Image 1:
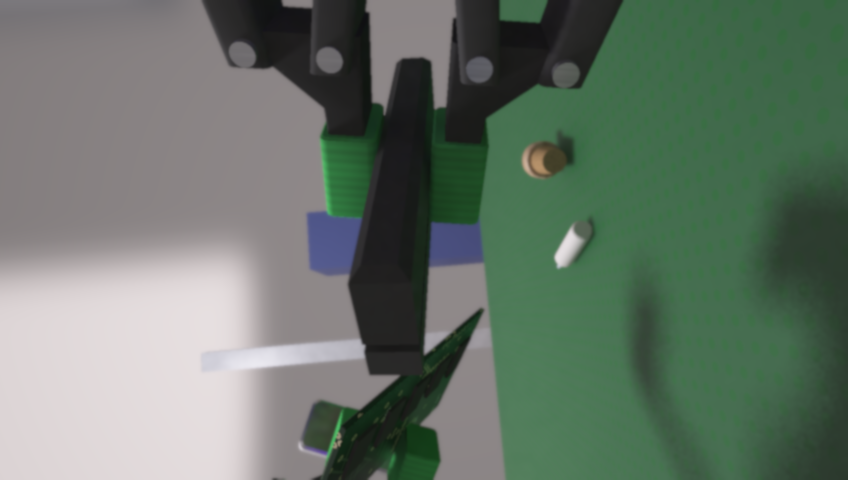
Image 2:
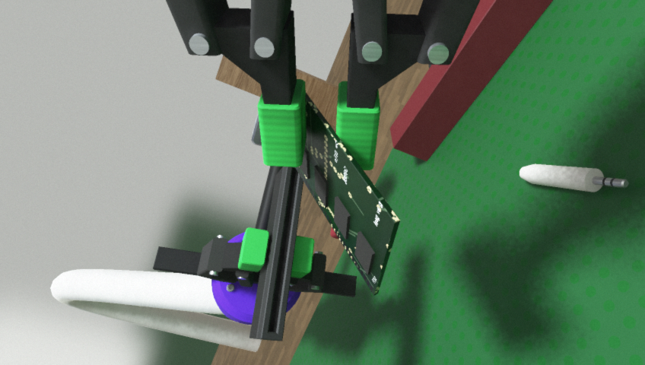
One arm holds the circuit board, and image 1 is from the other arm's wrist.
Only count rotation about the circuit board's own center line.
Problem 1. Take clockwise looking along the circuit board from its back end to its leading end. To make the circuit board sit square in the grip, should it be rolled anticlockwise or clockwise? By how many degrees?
Clockwise, 31°
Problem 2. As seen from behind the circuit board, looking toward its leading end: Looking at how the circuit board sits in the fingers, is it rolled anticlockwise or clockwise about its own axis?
Anticlockwise
